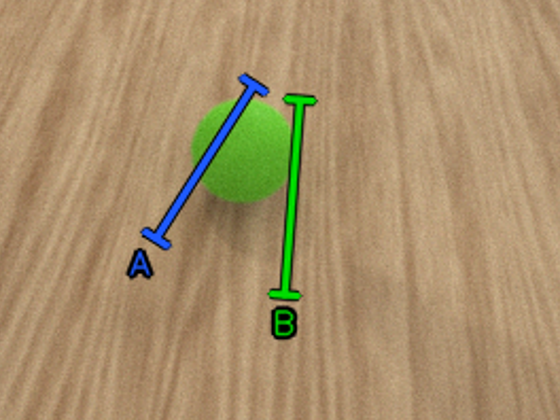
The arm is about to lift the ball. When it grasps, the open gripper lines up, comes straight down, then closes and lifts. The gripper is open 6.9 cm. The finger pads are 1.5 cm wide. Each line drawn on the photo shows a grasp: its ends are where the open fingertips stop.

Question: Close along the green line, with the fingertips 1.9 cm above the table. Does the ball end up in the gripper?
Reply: No.
